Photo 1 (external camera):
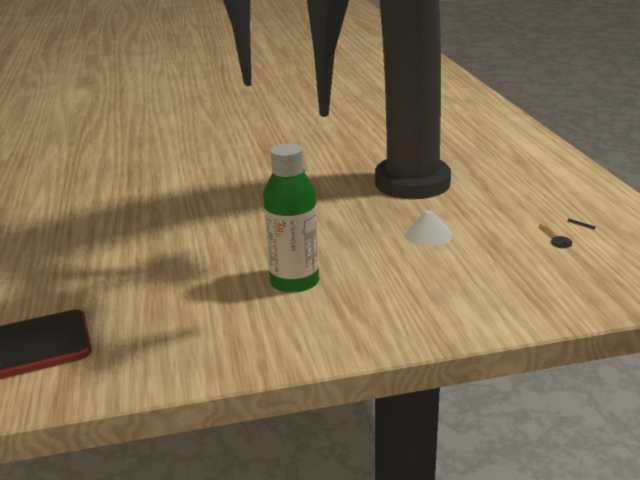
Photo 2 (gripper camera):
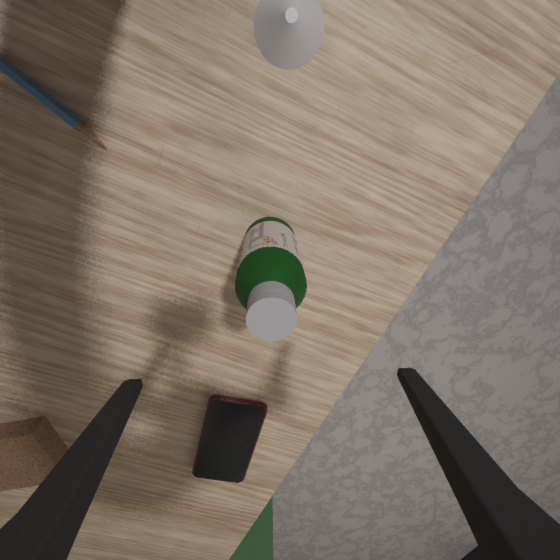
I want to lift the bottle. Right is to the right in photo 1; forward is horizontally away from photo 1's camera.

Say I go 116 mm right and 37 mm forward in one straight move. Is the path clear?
Yes
